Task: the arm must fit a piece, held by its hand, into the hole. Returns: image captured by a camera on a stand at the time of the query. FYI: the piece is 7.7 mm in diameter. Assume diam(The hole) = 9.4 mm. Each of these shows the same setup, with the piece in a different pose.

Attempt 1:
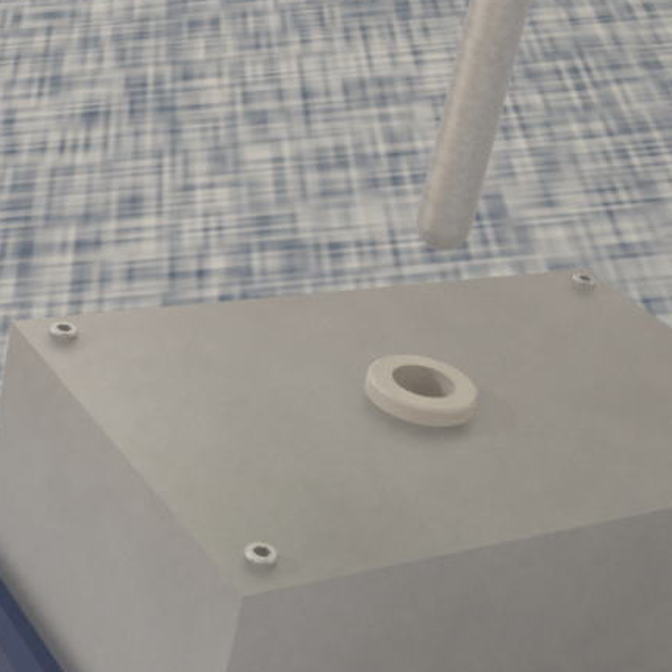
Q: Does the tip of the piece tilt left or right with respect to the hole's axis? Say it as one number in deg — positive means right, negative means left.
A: 0

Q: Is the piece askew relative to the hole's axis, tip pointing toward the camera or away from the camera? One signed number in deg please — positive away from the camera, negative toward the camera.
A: 0
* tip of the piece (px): [437, 247]
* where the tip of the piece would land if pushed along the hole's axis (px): [403, 383]

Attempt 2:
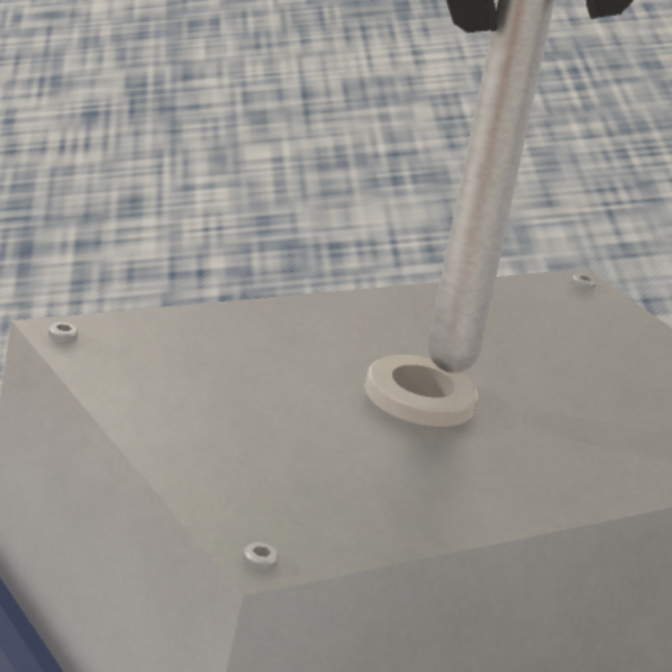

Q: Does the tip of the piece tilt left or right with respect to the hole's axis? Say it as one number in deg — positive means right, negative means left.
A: 3

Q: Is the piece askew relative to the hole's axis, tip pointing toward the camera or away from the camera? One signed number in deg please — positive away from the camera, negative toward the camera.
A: -12
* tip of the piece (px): [449, 371]
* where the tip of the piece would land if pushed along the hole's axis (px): [445, 384]

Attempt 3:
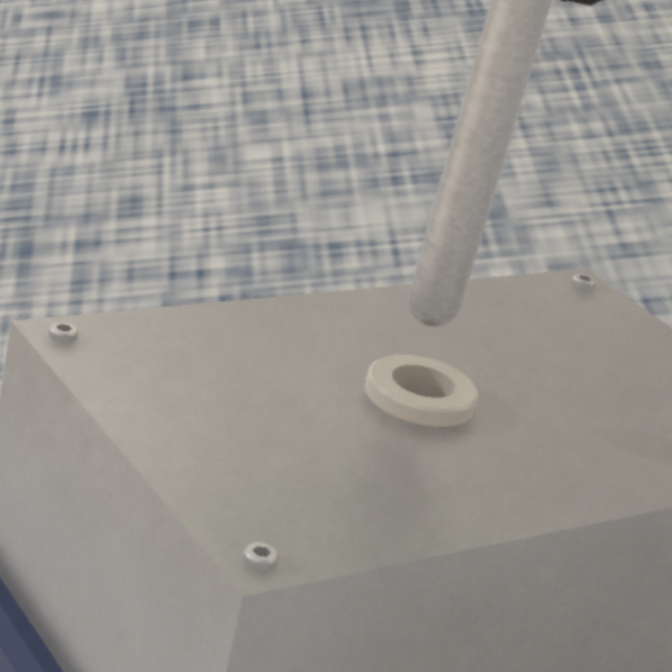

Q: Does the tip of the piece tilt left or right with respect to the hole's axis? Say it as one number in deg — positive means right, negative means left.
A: -2
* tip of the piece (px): [427, 323]
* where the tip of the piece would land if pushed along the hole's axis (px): [415, 373]

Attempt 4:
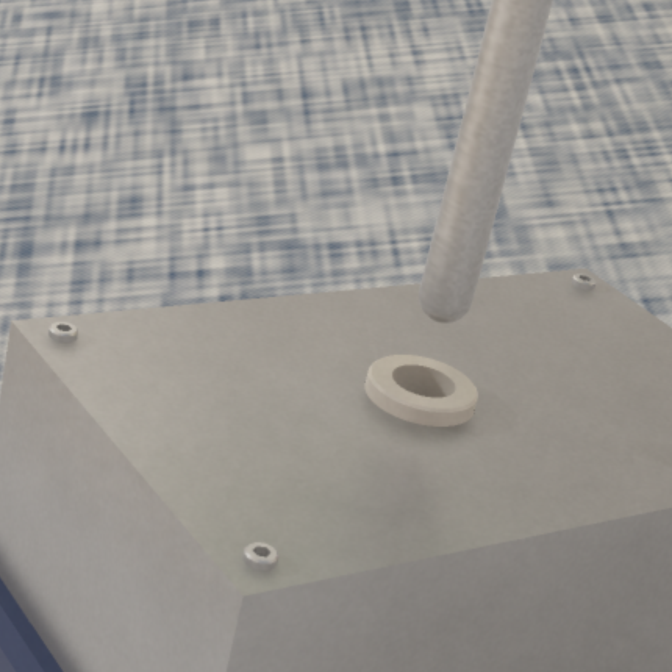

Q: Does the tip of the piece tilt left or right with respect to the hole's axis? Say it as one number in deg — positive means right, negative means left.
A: 0

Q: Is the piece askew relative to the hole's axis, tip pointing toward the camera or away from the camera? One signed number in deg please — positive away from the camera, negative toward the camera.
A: 0
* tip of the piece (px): [439, 319]
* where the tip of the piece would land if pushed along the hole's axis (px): [423, 380]
